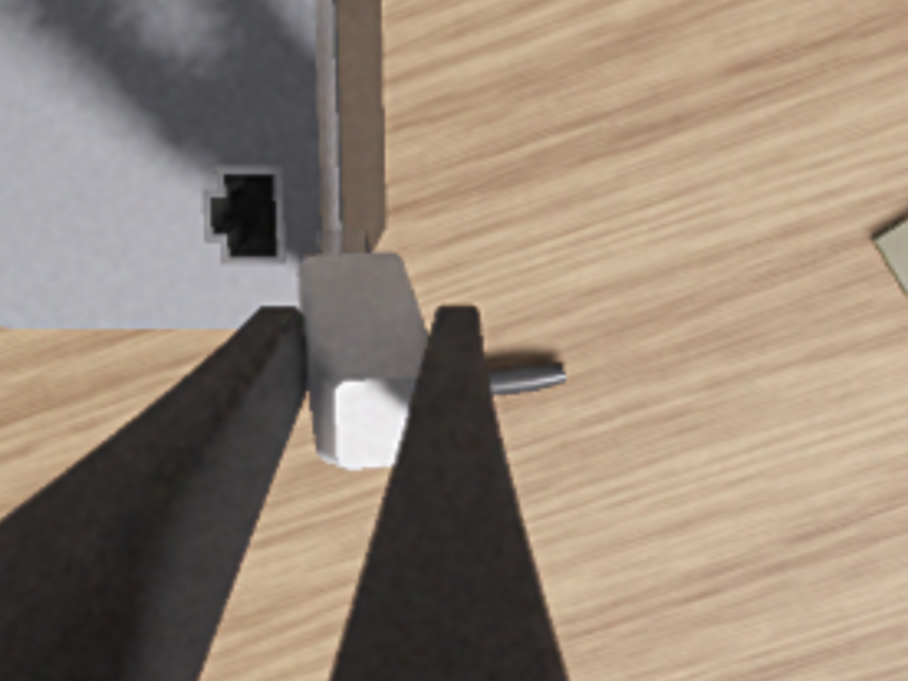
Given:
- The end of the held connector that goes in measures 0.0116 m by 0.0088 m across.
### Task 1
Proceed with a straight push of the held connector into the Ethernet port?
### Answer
No. Tilt the held connector's rear end 12° to the left and 10° toward the top of the picture, pivoting on its leading end. Move the held connector 13.3 mm to the left and 6.7 mm toward the top of the picture. Then push it straight in.
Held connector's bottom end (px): [342, 266]
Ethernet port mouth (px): [251, 216]
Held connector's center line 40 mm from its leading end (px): [372, 392]
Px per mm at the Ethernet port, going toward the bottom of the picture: 6.9
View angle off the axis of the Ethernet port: 15°
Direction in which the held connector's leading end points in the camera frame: [-0.20, -0.42, 0.89]

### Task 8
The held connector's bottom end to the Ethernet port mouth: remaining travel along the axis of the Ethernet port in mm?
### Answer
Hard to tell when looking along the axis: roughly 0 to 19 mm. A look from the side would settle it.
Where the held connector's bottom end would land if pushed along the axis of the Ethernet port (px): [345, 262]
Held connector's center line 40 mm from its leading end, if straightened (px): [297, 339]
